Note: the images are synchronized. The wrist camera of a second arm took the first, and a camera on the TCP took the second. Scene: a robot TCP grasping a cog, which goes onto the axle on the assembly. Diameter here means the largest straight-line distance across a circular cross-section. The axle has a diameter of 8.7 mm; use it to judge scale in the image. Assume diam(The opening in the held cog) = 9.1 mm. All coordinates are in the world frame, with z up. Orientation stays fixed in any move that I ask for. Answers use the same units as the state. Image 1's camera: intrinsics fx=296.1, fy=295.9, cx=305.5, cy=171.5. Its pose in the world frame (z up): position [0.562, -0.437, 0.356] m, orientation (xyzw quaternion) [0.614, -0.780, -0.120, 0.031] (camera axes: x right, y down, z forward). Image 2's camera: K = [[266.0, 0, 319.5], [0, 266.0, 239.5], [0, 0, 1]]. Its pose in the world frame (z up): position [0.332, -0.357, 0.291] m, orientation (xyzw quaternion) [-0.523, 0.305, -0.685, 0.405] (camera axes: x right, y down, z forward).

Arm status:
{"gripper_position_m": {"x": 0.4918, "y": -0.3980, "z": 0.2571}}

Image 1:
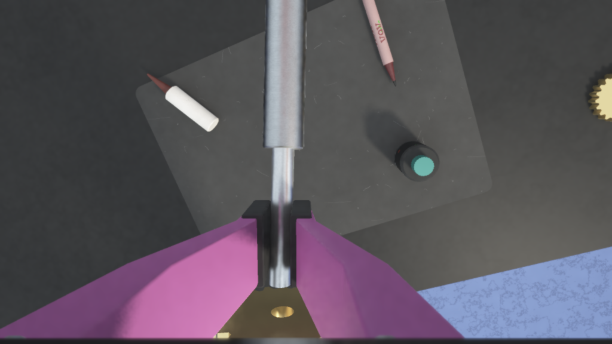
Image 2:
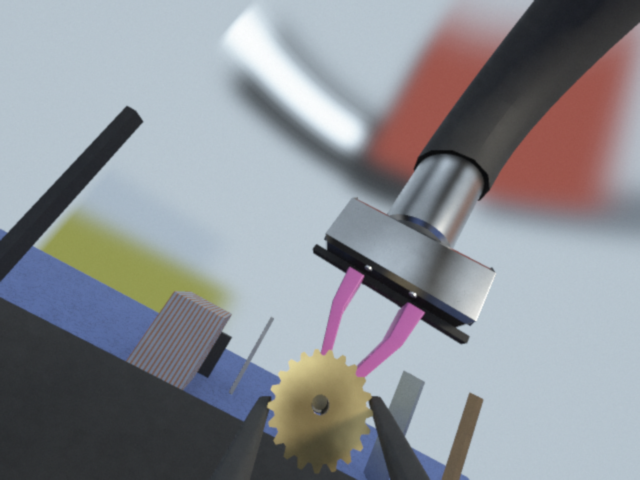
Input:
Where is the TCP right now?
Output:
{"x": 0.4918, "y": -0.3980, "z": 0.2571}

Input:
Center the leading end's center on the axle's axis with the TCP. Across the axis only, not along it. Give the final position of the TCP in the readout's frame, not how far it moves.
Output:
{"x": 0.4923, "y": -0.3971, "z": 0.2583}

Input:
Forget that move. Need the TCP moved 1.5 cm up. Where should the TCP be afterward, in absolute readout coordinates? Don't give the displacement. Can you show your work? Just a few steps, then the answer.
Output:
Now at {"x": 0.4918, "y": -0.3980, "z": 0.2571}
Move by {"x": 0.0000, "y": 0.0000, "z": 0.0150}
x: 0.4918 + 0.0000 = 0.4918
y: -0.3980 + 0.0000 = -0.3980
z: 0.2571 + 0.0150 = 0.2721
=> {"x": 0.4918, "y": -0.3980, "z": 0.2721}
